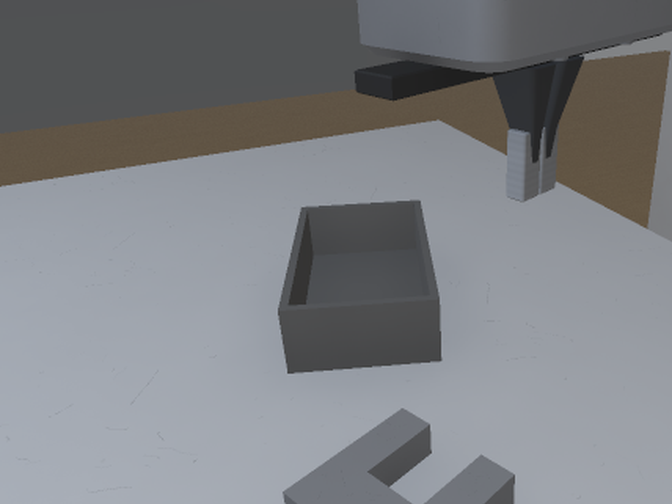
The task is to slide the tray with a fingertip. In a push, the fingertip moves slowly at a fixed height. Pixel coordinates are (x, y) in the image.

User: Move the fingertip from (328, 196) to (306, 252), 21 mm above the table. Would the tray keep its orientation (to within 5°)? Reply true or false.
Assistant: false
